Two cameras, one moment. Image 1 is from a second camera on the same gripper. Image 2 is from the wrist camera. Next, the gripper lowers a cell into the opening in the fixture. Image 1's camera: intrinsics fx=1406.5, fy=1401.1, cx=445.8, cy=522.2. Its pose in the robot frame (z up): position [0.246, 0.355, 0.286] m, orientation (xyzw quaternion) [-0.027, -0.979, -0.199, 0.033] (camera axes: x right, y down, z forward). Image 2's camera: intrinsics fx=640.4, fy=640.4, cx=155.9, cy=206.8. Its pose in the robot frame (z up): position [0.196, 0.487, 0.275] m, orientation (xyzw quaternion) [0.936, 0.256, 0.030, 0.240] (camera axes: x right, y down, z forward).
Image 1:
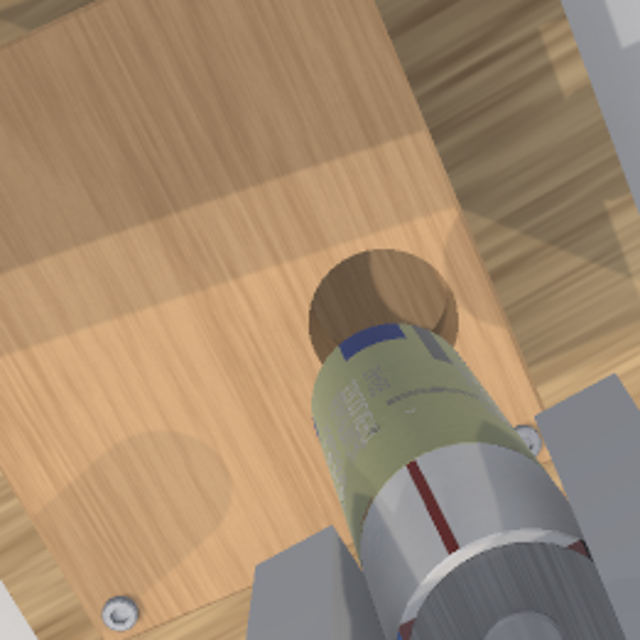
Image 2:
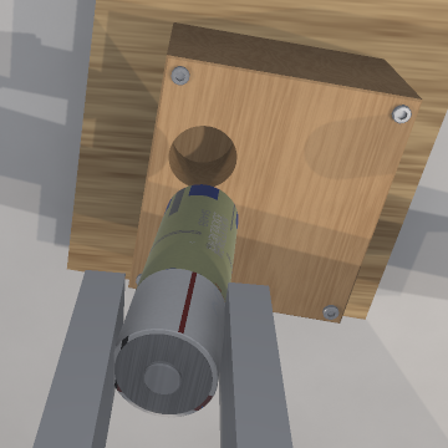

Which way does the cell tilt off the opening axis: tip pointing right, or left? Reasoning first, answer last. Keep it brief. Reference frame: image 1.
Tip at (392, 402)
50 mm back along its center line: (471, 553)
If it were straight, that would be at (413, 561)
The difference has a component of 58.7 px right
At about 10.36 px/mm, that's 58.7 / 10.36 = 5.7 mm
Its rear end leans asin(5.7 / 50) = 7° that way, so its tip points left
=> left
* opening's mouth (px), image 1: (383, 323)
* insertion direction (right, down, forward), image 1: [-0.07, -0.39, 0.92]
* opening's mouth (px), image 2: (202, 157)
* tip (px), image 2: (201, 217)
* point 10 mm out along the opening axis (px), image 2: (202, 169)
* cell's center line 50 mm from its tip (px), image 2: (177, 316)
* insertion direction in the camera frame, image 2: [0.07, -0.46, 0.88]
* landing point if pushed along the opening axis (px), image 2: (202, 159)
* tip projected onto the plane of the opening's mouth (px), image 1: (381, 320)
